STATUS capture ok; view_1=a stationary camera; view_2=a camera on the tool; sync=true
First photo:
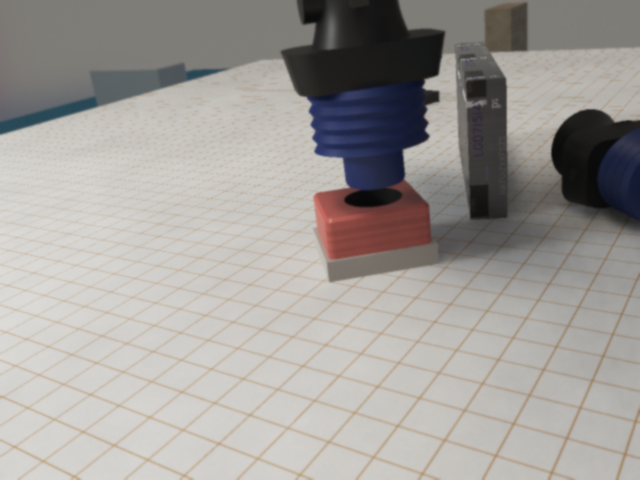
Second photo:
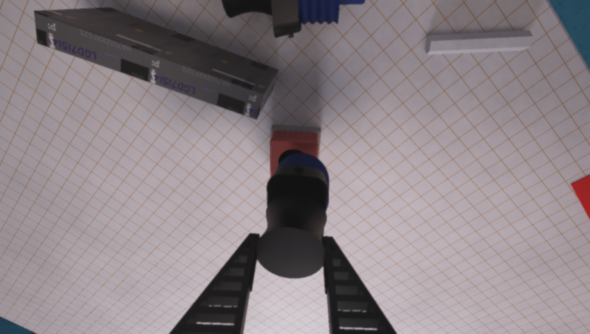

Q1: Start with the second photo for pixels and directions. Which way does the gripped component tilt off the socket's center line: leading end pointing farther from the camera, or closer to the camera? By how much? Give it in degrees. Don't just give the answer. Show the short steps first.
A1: Leading end at [303, 170]
50 mm back along its center line: [296, 215]
If it were straight, that would be at [298, 214]
The difference has a component of 1.2 px farther from the camera
At about 1.37 px/mm, that's 1.2 / 1.37 = 0.9 mm
Its back end leans asin(0.9 / 50) = 1° that way, so its leading end points closer to the camera
Answer: closer, 1°
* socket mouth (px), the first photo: [373, 197]
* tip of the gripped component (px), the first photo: [375, 180]
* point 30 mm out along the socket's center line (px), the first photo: [366, 122]
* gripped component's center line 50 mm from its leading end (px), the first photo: [361, 45]
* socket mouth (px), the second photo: [293, 163]
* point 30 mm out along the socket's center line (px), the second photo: [289, 185]
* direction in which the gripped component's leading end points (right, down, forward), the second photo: [0.09, -0.50, 0.86]
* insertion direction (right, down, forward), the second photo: [0.07, -0.49, 0.87]
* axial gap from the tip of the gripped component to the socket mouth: 9.2 mm
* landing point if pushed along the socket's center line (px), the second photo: [304, 163]
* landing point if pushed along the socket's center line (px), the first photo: [377, 203]

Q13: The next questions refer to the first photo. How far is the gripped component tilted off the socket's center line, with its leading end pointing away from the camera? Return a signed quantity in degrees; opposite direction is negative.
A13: -1
